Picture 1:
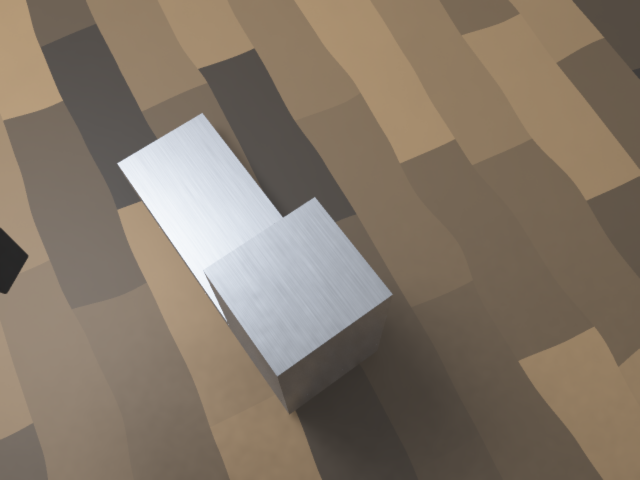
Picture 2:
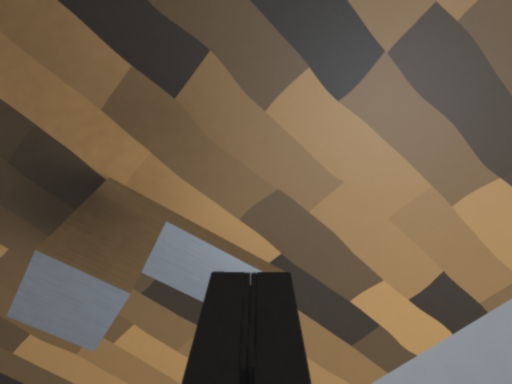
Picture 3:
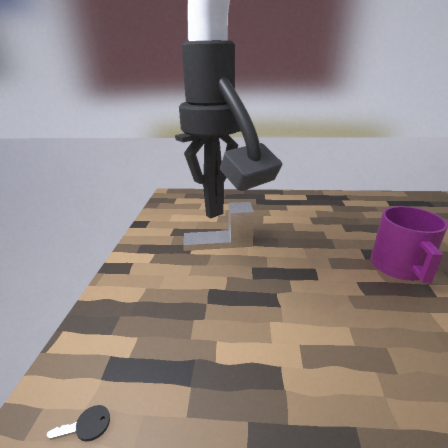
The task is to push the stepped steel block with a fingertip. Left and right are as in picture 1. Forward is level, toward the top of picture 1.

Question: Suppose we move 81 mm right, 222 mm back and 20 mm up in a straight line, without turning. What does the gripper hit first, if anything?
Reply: Nothing
